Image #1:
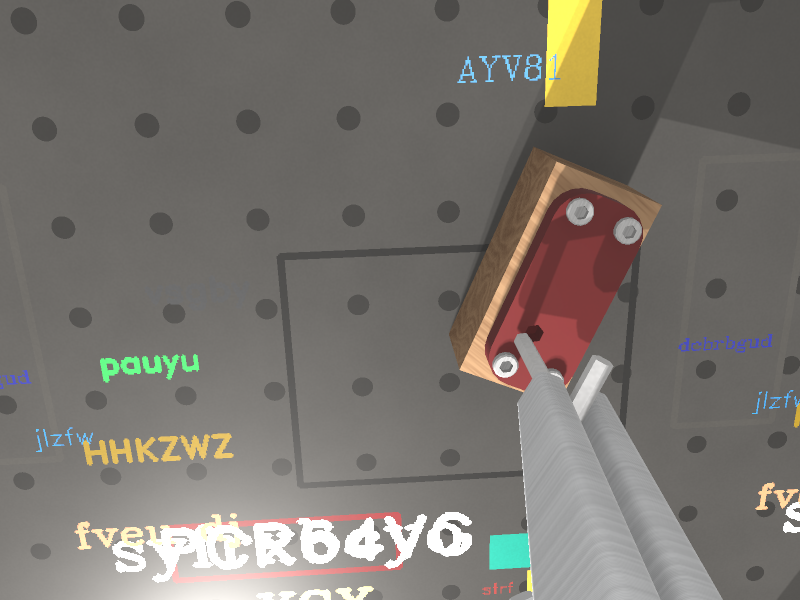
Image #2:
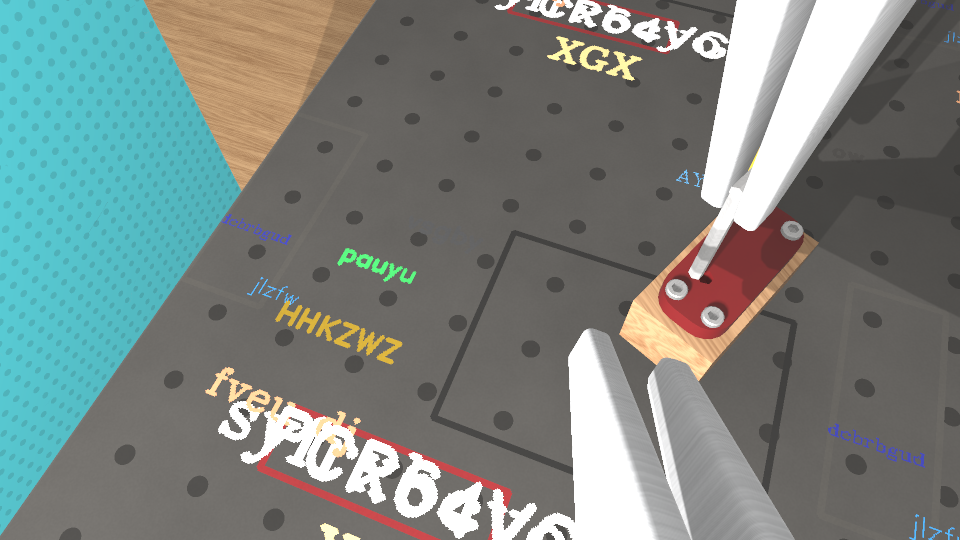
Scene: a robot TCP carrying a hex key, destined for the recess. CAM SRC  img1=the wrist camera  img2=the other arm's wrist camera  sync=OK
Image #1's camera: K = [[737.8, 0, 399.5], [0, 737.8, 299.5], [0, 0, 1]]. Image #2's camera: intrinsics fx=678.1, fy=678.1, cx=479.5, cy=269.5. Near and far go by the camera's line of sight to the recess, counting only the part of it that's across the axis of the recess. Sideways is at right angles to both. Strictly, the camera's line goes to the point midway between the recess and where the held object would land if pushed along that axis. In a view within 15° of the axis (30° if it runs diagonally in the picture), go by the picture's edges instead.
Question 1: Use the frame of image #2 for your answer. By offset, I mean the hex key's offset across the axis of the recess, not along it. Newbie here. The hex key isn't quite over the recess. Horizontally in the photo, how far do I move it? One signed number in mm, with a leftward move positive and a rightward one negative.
-3.2 mm

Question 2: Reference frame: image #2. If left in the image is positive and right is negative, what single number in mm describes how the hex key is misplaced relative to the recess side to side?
+3.2 mm
